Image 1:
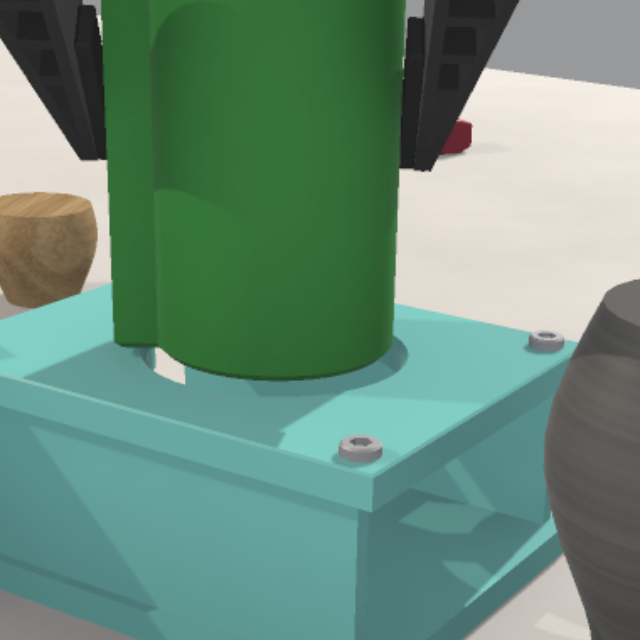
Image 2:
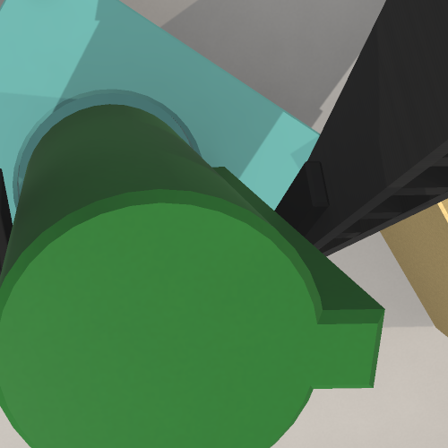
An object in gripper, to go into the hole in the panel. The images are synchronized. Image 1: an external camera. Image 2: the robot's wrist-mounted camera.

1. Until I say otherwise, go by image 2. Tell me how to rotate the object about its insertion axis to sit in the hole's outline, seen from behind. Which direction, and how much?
Clockwise, 33 degrees
